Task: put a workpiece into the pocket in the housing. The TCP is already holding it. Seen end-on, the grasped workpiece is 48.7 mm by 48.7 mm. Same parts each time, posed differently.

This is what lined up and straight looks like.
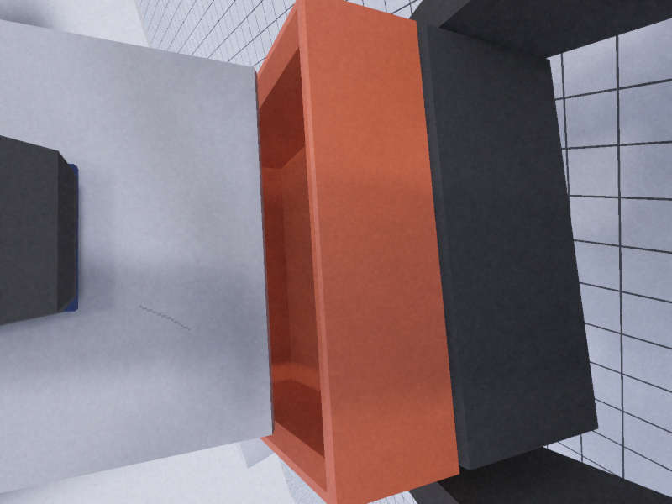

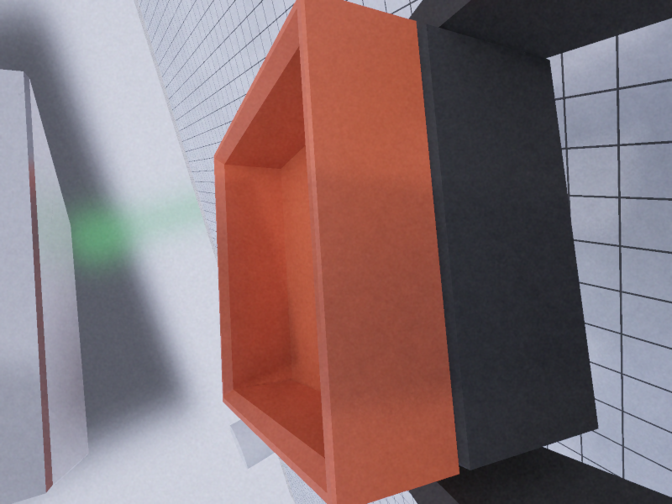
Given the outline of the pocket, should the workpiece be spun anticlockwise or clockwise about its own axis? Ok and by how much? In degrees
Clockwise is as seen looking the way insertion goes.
Clockwise, 12 degrees

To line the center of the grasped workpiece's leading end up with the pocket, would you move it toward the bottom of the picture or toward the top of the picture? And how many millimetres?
Up, 6.1 mm

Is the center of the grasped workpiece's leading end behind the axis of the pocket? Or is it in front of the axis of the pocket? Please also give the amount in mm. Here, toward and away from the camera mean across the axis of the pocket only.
Behind, 1.9 mm

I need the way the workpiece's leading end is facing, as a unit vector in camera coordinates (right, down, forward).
[0.87, -0.09, 0.48]

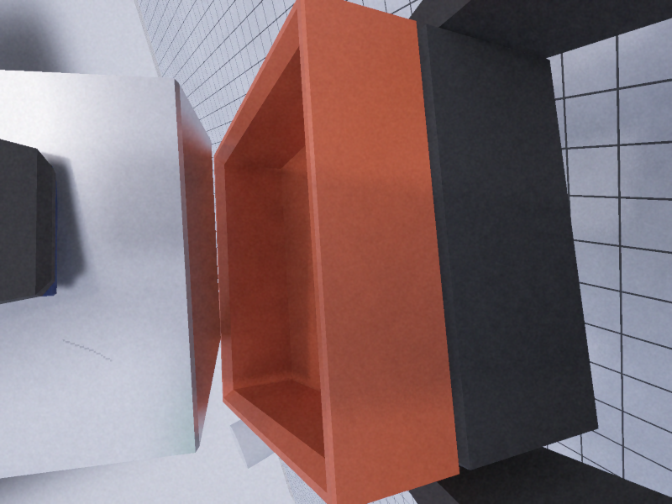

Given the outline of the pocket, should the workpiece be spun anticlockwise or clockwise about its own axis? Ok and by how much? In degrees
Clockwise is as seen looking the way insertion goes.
Anticlockwise, 13 degrees

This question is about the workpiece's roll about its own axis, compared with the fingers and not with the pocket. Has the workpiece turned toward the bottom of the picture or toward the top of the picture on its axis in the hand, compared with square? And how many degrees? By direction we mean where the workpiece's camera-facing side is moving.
Down, 13 degrees

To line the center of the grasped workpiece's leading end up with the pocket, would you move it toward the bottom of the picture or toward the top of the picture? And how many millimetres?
Down, 1.6 mm

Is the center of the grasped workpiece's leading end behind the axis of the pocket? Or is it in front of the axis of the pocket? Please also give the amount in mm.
Behind, 2.5 mm

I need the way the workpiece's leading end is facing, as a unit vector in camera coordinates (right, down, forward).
[0.98, -0.04, 0.21]

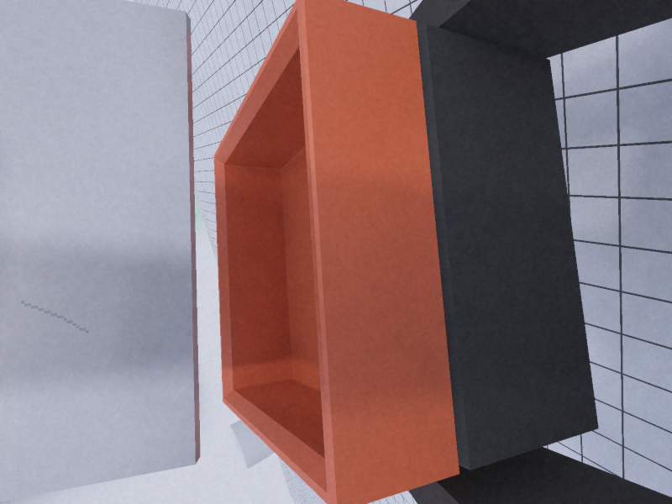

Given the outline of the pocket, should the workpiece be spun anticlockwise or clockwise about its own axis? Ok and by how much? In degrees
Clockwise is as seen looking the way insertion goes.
0 degrees

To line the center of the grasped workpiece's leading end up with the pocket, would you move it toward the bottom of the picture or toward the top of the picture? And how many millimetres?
Down, 1.7 mm

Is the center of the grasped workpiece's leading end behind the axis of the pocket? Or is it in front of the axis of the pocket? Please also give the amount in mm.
In front, 6.9 mm

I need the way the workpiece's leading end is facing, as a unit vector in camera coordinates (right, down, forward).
[0.93, -0.01, 0.37]

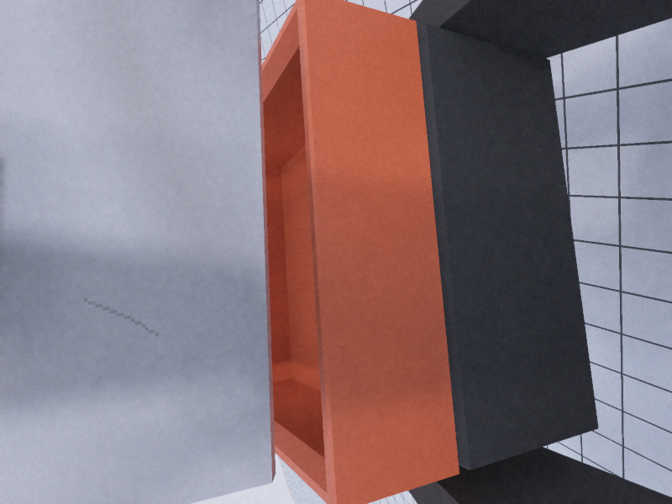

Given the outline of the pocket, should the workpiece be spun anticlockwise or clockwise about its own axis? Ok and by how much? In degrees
0 degrees

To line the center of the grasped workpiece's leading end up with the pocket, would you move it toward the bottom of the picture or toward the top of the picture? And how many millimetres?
Down, 1.9 mm

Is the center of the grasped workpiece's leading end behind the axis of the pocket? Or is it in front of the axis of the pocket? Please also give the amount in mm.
In front, 14.1 mm

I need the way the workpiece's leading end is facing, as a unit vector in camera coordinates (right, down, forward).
[0.89, 0.01, 0.45]

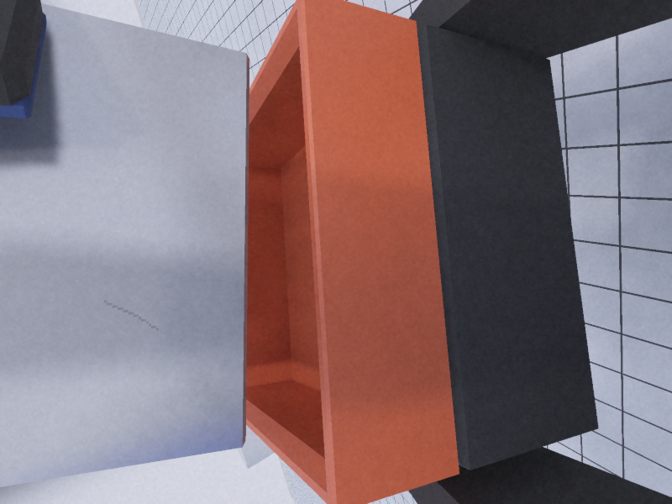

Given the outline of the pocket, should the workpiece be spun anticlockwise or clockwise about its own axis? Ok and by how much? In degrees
Anticlockwise, 1 degree

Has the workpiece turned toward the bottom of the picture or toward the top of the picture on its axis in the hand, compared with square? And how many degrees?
Down, 29 degrees

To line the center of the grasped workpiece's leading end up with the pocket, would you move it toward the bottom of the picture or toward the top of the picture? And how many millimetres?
Down, 0.6 mm

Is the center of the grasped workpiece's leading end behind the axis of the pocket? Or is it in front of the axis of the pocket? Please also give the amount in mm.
In front, 2.6 mm

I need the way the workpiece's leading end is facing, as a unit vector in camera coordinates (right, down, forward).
[0.90, 0.04, 0.43]

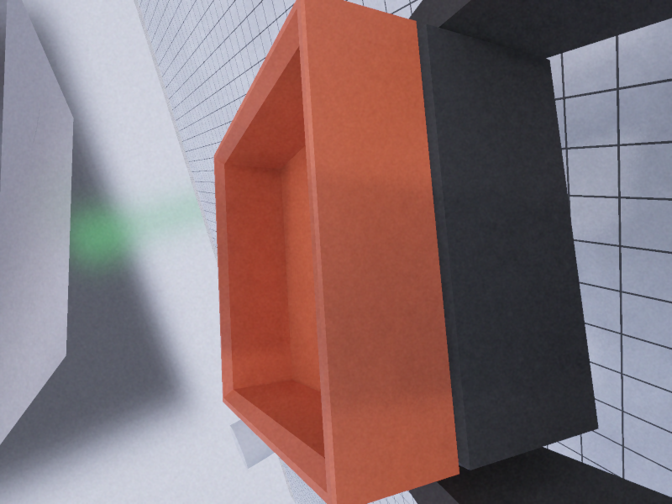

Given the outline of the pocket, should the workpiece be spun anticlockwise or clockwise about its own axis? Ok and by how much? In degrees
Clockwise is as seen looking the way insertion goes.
Anticlockwise, 6 degrees

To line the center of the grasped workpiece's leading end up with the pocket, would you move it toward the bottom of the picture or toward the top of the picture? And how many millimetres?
Down, 5.9 mm

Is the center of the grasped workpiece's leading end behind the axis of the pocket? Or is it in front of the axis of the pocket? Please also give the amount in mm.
In front, 2.7 mm

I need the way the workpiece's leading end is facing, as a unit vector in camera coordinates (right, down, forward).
[0.90, 0.02, 0.43]

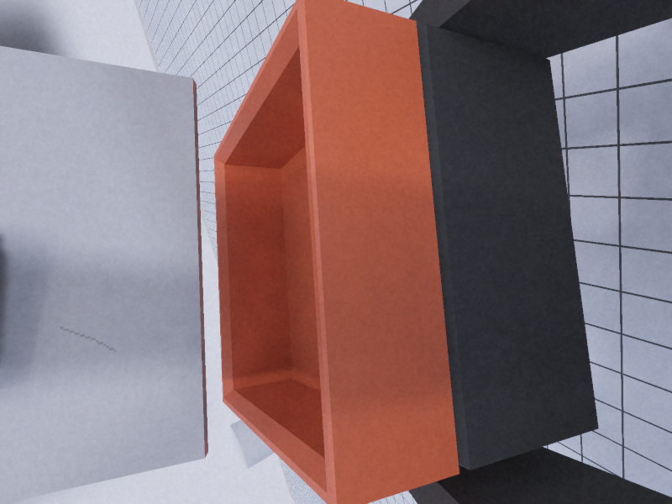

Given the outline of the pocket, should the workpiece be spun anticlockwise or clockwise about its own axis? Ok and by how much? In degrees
0 degrees

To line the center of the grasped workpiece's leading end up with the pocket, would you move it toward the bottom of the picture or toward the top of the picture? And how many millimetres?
Up, 2.0 mm

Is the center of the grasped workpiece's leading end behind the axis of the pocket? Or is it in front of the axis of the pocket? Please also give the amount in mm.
Behind, 2.1 mm

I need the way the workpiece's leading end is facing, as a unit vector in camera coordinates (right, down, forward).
[0.90, -0.01, 0.44]
